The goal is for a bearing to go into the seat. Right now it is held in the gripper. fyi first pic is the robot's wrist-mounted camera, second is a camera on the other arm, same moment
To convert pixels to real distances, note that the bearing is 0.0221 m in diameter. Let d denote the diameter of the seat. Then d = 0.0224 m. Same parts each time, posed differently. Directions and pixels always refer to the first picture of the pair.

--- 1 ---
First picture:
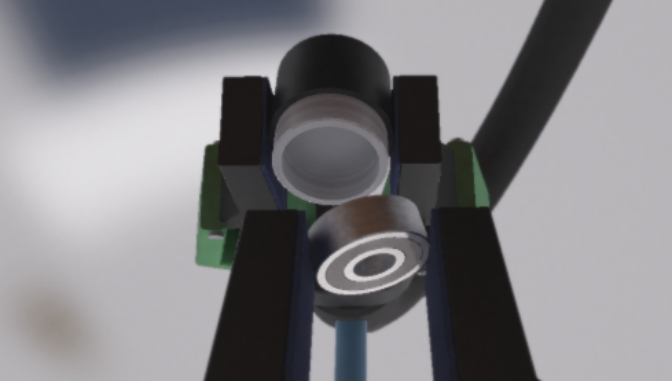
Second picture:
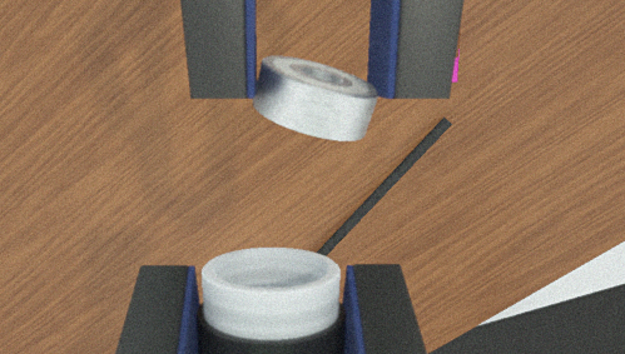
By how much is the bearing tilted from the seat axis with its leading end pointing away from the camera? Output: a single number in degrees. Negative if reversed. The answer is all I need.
-10
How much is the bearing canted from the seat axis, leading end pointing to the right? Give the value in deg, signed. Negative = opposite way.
-15
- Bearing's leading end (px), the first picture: (363, 229)
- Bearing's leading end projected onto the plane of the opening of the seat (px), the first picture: (362, 137)
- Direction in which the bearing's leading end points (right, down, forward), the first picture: [-0.28, -0.83, 0.49]
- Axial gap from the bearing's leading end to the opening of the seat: 27 mm

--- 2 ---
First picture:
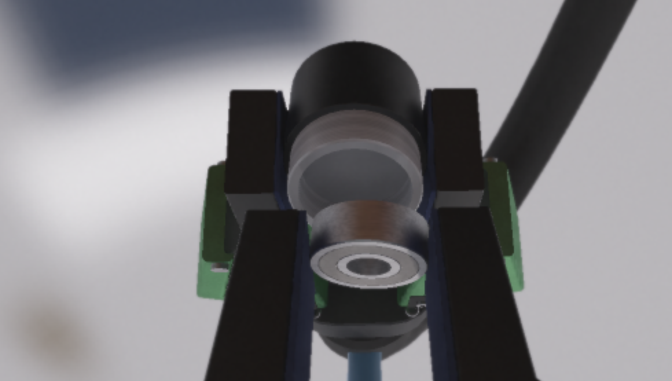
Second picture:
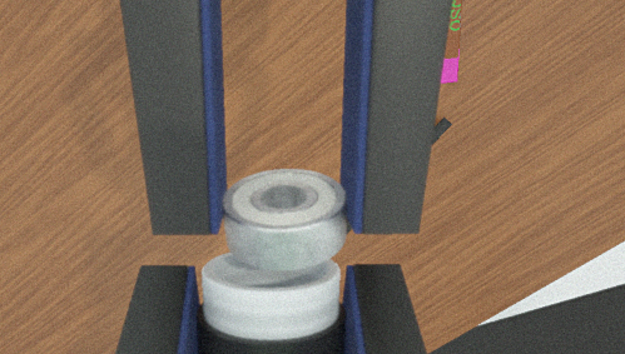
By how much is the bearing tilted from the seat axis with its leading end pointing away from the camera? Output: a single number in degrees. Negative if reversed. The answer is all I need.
-17
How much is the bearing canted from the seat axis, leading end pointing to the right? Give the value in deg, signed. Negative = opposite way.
3
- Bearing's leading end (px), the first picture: (370, 228)
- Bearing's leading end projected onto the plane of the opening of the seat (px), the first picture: (370, 202)
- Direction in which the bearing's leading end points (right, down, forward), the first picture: [0.02, -0.89, 0.45]
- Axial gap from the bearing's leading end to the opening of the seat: 7 mm
